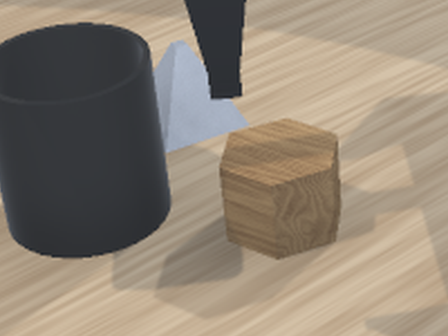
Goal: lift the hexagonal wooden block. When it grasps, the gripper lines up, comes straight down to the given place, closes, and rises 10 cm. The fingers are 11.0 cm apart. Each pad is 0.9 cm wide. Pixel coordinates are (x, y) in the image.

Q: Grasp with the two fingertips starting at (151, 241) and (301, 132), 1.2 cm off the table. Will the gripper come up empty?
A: Yes.
